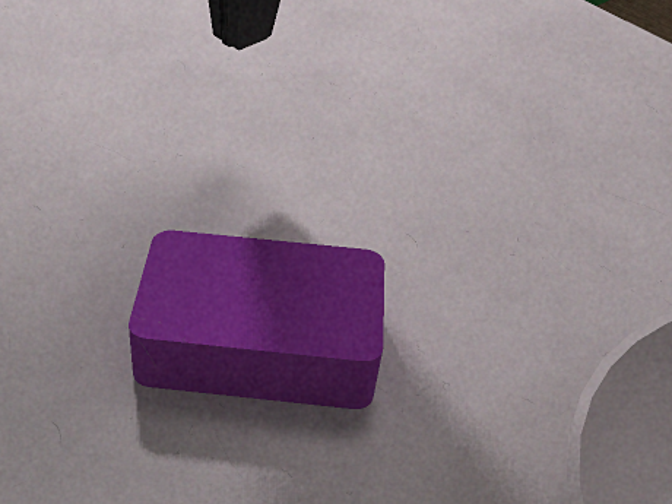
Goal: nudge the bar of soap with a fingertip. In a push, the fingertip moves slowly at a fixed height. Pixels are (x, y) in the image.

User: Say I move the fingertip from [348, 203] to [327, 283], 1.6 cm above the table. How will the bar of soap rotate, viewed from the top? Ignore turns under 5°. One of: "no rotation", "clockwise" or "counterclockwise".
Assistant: clockwise
